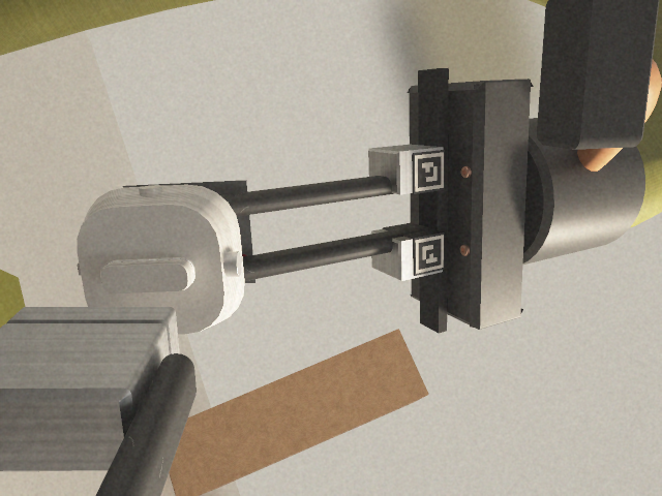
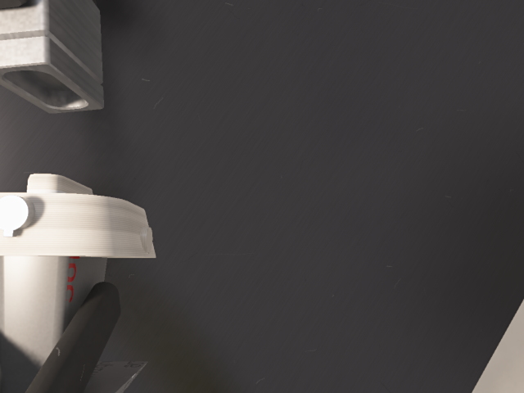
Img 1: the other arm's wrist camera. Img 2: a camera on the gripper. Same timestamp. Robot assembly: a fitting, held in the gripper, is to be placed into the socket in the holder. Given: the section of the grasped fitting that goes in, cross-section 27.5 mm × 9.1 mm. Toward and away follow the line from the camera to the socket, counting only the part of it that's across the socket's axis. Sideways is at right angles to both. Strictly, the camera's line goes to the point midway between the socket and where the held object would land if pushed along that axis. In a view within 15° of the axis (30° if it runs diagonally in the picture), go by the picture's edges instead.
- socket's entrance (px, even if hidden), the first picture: (103, 340)
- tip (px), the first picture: (144, 279)
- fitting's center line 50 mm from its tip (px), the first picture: (187, 238)
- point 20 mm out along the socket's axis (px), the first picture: (128, 306)
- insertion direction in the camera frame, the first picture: [0.02, 0.34, -0.94]
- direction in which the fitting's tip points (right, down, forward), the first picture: [-0.01, 0.26, -0.96]
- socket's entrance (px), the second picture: (49, 92)
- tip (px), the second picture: (63, 183)
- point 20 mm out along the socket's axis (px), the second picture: (50, 157)
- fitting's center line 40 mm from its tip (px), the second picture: (53, 326)
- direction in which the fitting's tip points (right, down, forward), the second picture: [0.00, -0.99, 0.15]
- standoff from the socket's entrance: 28.6 mm
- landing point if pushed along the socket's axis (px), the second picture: (60, 87)
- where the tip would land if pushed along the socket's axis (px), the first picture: (111, 323)
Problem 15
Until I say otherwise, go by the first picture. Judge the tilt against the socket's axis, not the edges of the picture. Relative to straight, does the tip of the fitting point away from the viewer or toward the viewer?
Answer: toward
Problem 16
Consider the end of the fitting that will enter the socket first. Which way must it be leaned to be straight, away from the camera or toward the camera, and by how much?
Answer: Away from the camera, 3°
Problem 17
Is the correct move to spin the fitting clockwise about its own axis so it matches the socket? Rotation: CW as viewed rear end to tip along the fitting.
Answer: no
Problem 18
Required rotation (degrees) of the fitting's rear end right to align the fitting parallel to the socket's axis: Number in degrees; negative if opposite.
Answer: -5
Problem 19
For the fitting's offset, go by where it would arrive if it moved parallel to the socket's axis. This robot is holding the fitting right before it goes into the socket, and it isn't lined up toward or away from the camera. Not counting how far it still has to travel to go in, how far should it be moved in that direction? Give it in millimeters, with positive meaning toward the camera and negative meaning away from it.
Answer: -5.3 mm
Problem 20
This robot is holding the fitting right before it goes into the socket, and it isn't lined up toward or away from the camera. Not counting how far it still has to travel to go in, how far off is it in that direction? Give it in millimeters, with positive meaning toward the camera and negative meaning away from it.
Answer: +5.3 mm
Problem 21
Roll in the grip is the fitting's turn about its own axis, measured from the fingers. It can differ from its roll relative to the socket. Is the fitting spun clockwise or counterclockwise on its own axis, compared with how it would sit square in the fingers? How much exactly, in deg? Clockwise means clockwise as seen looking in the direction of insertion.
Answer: 0°
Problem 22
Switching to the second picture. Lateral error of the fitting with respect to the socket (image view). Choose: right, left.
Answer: Right
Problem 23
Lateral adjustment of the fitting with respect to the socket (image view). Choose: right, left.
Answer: Left
